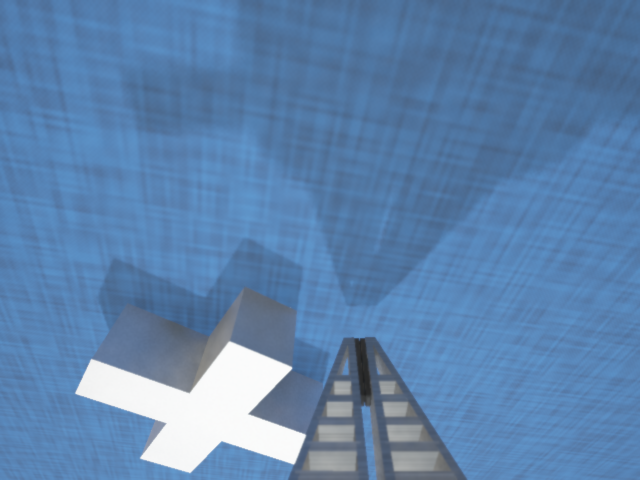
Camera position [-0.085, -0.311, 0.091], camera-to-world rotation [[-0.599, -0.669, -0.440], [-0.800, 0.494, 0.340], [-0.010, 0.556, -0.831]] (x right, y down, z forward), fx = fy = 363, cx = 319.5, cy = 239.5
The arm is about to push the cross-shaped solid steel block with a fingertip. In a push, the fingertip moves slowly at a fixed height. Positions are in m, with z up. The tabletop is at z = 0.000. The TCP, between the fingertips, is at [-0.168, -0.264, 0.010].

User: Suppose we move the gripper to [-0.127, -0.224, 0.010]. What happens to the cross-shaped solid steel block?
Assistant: It slides, and turns counterclockwise by about 45° (seen from above).

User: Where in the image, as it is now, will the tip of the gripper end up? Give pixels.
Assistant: [180, 322]

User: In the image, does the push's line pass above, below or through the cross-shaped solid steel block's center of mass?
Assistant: Above it
